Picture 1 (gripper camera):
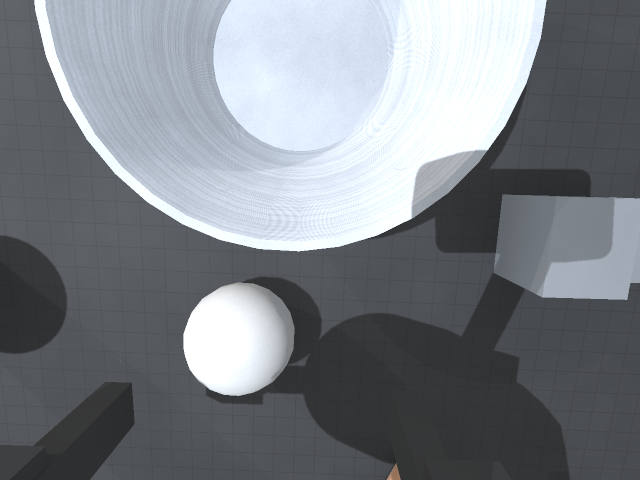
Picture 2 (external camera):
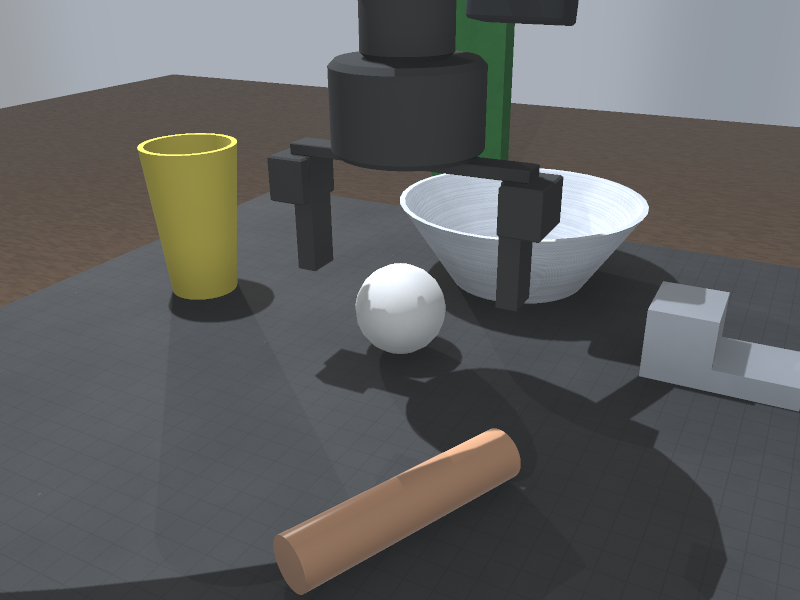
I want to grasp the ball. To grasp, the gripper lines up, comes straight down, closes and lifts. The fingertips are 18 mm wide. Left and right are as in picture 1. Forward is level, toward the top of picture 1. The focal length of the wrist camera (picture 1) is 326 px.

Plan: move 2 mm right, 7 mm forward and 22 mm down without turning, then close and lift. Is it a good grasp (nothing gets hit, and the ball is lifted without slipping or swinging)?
Yes.

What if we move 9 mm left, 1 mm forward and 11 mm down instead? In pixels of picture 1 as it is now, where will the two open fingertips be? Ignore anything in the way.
(128, 383) and (364, 391)
